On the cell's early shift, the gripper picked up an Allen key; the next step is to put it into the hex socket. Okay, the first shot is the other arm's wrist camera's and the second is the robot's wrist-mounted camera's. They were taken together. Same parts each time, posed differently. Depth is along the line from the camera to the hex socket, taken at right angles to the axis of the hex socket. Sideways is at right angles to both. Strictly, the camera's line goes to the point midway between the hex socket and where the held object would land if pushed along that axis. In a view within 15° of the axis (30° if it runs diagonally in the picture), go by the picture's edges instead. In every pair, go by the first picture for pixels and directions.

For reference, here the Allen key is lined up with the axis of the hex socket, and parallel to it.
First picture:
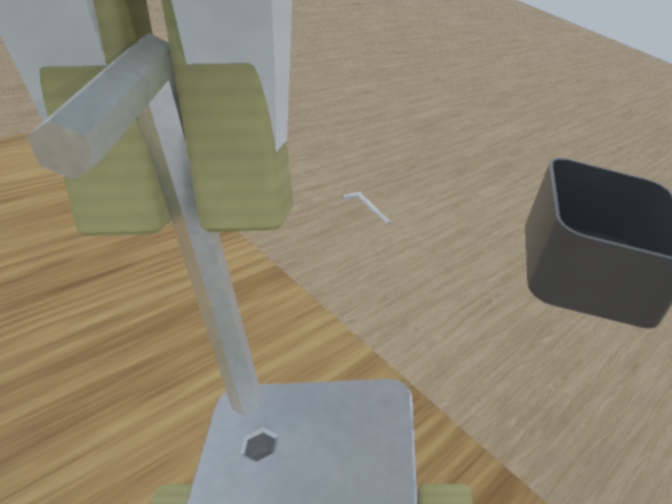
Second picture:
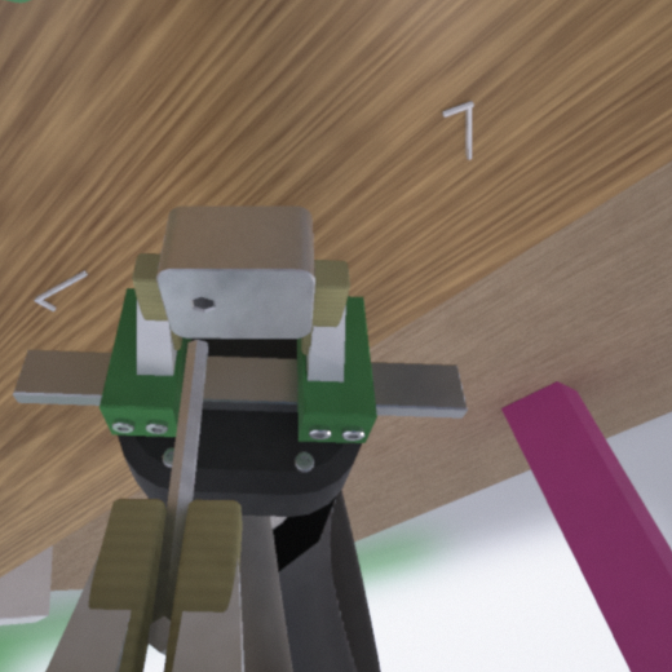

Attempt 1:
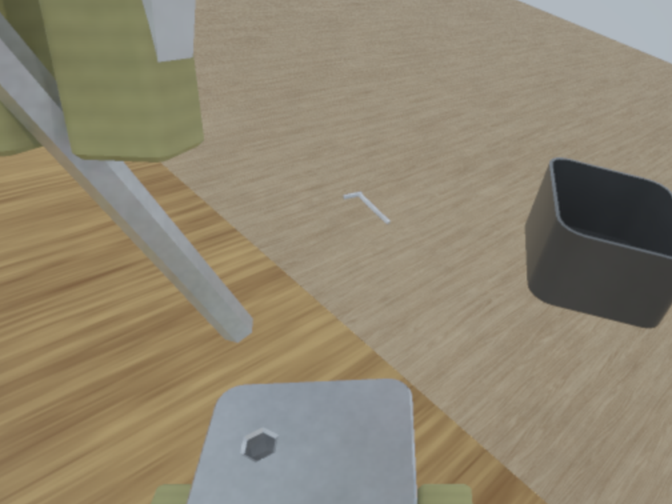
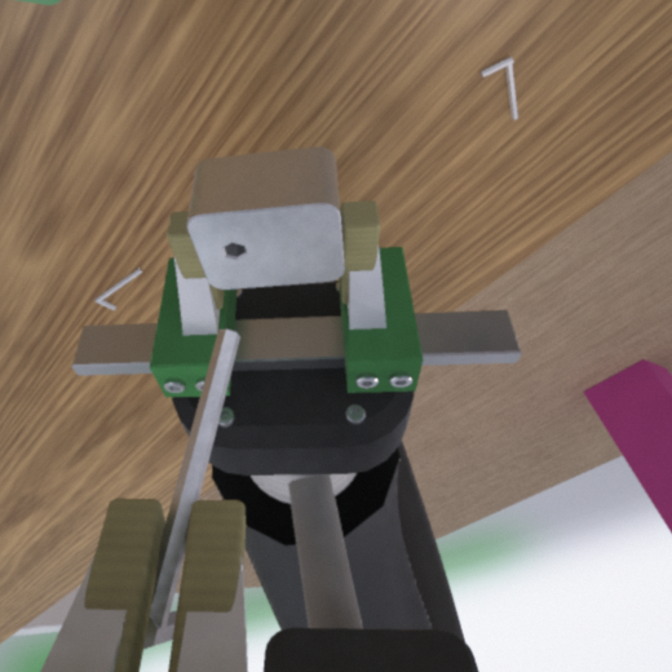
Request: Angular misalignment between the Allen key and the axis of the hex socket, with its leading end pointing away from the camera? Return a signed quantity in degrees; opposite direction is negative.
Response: 5.9
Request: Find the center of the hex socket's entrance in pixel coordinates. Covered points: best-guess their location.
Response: (259, 444)
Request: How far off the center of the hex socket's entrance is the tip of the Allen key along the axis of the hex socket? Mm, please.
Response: 20 mm

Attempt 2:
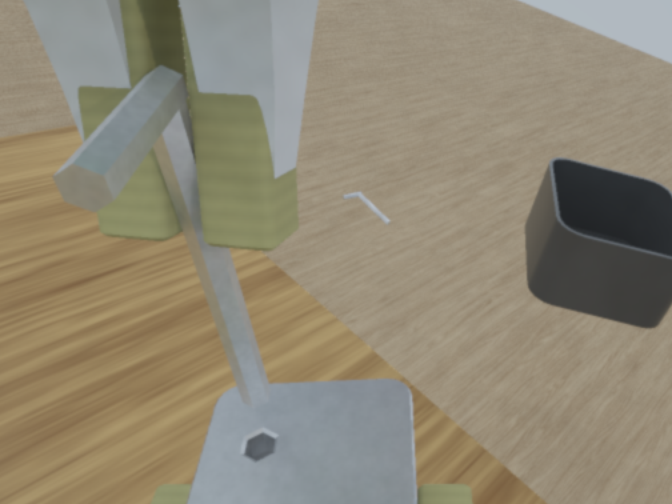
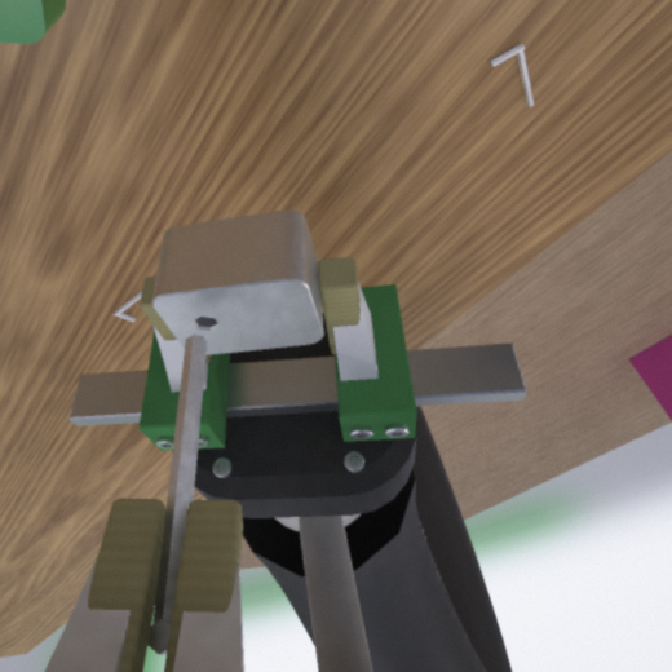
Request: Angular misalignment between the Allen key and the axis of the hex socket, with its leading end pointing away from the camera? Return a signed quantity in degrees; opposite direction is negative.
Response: 1.5
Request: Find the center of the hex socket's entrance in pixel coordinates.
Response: (259, 444)
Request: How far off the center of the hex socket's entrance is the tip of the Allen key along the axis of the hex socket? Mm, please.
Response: 5 mm

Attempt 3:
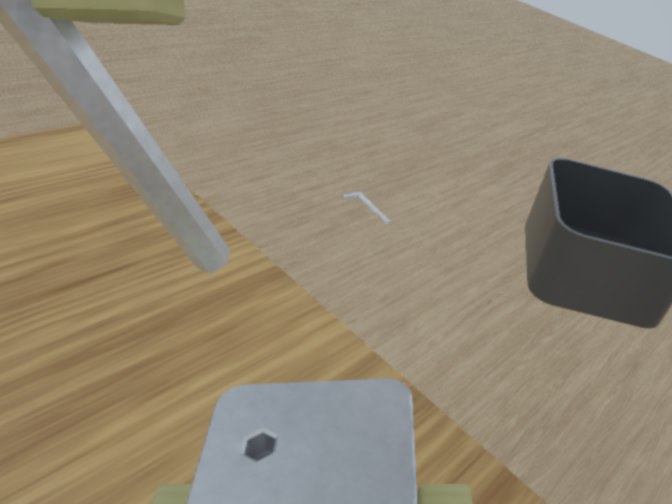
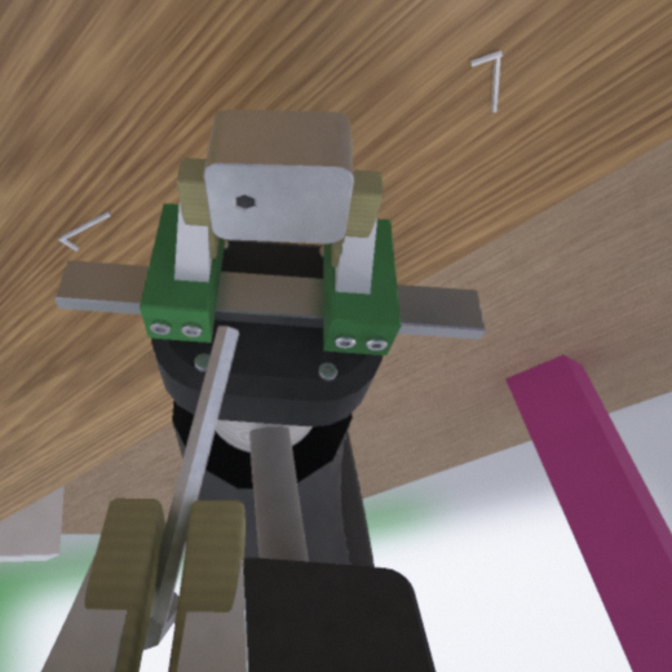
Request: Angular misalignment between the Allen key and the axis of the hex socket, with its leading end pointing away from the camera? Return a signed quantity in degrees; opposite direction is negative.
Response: 9.9
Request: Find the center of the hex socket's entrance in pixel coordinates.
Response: (259, 444)
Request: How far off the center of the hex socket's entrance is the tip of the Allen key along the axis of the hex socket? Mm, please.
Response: 30 mm

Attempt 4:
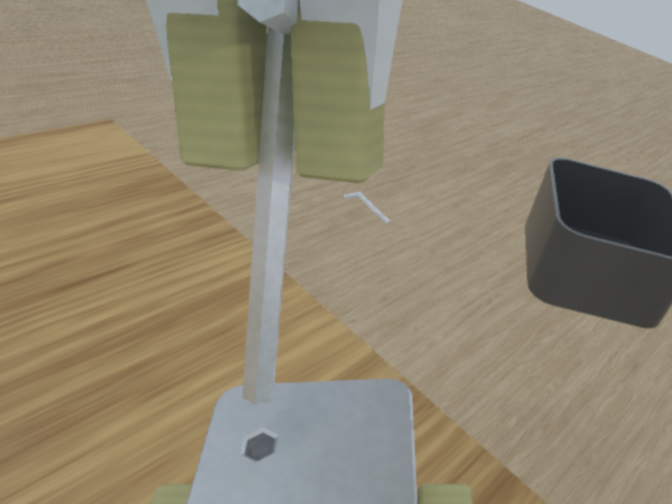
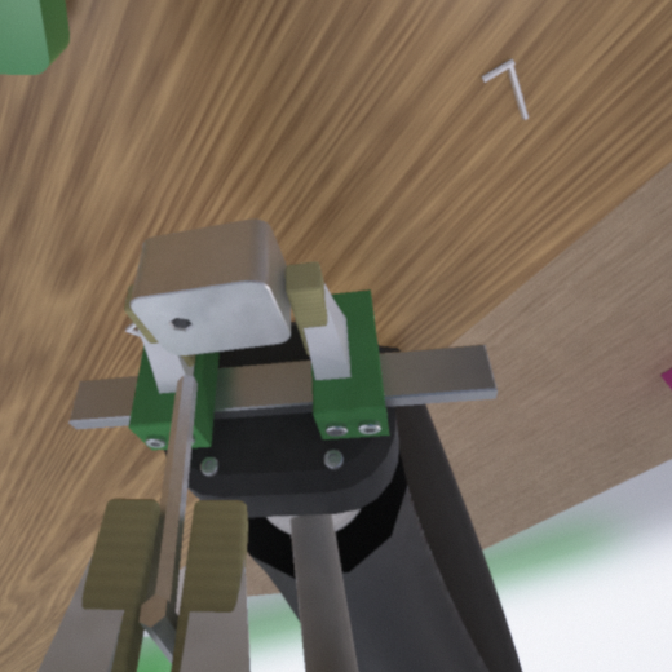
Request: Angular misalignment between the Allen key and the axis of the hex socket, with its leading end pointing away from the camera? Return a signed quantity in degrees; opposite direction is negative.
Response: -15.4
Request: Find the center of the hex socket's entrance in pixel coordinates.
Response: (259, 444)
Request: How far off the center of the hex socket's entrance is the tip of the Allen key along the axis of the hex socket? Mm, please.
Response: 12 mm

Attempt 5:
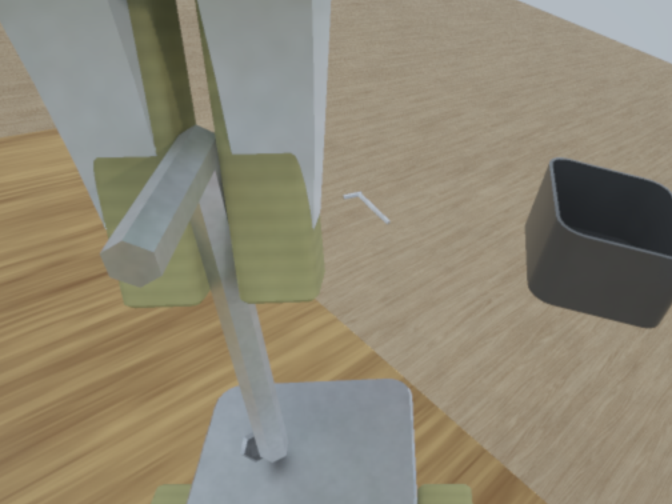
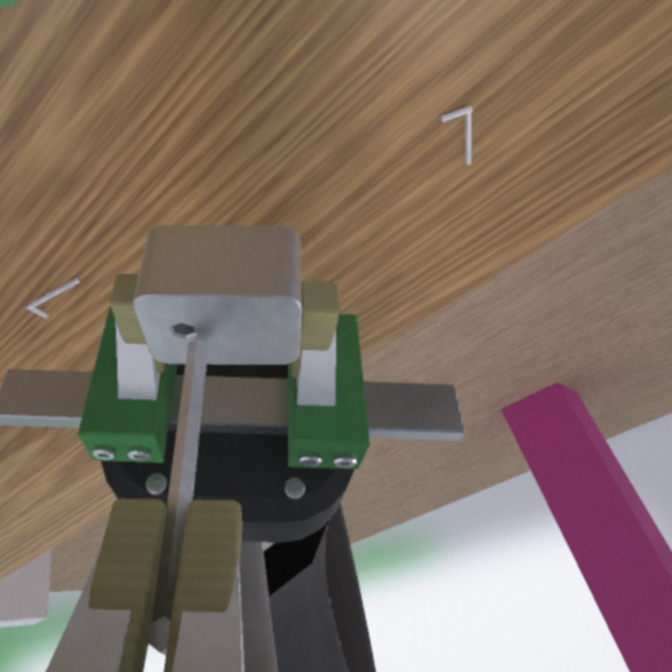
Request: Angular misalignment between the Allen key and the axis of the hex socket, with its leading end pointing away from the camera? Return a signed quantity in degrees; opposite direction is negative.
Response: 0.0
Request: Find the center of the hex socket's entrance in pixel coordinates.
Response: (259, 444)
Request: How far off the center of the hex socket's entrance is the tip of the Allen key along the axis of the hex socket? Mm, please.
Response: 2 mm
